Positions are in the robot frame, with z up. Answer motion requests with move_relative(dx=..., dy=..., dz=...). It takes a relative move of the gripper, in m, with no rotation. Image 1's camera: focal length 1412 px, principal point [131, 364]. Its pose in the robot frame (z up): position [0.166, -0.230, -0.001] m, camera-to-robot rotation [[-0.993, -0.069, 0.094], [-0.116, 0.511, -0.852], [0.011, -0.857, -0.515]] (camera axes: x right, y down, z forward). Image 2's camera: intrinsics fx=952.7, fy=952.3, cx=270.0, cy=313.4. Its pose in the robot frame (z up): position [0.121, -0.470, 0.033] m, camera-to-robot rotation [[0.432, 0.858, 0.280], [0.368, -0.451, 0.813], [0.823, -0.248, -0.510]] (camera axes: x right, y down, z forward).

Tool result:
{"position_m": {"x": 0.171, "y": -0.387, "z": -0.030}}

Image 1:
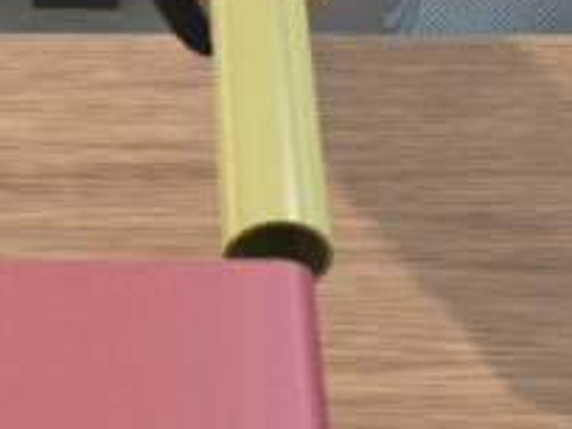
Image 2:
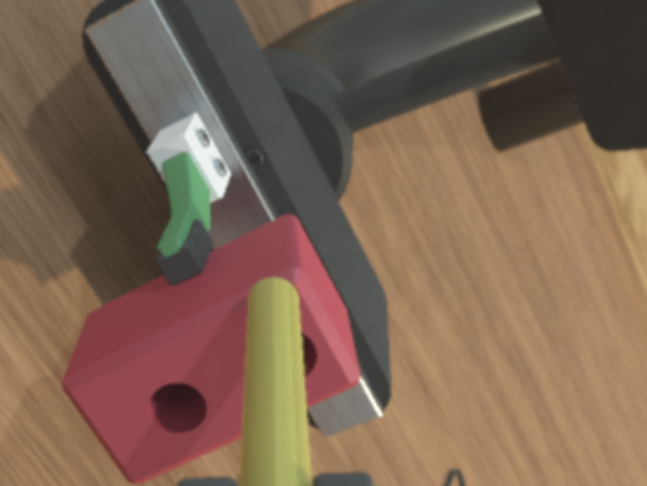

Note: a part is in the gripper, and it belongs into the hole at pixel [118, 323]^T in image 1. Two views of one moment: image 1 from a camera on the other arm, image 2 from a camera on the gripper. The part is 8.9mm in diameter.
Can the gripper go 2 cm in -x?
move_relative(dx=-0.020, dy=0.000, dz=0.000)
